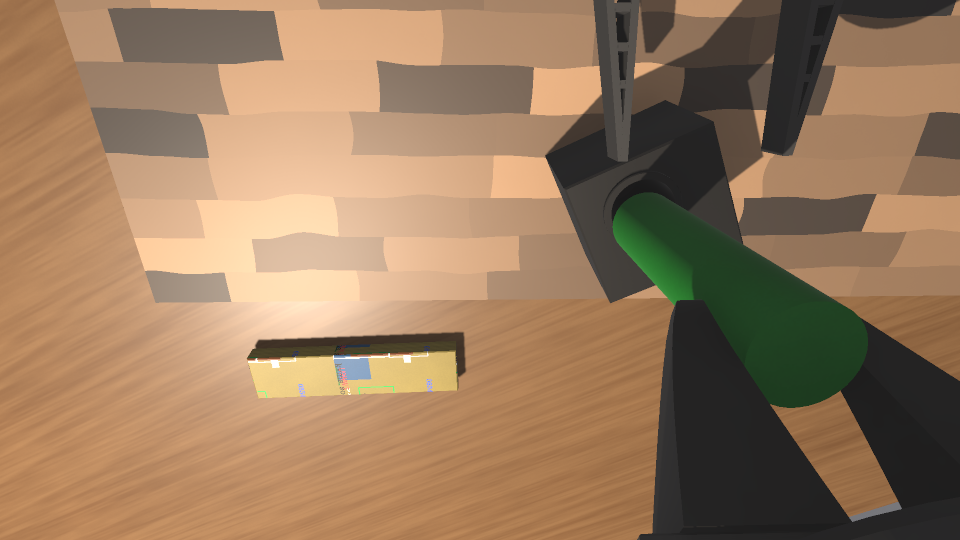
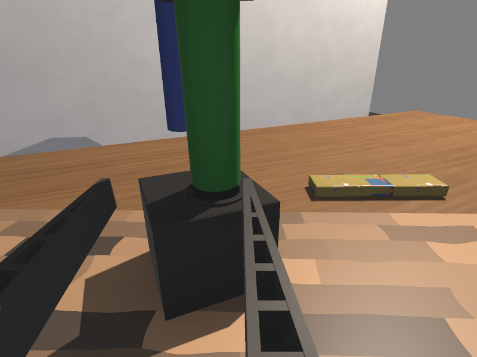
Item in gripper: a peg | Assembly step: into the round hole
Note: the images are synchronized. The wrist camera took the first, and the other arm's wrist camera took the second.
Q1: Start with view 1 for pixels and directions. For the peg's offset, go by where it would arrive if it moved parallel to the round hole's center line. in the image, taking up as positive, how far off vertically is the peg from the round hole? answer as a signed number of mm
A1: -4 mm

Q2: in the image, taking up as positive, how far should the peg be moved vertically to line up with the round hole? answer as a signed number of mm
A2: +4 mm

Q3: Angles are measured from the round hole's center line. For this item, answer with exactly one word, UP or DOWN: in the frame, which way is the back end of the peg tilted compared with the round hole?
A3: UP
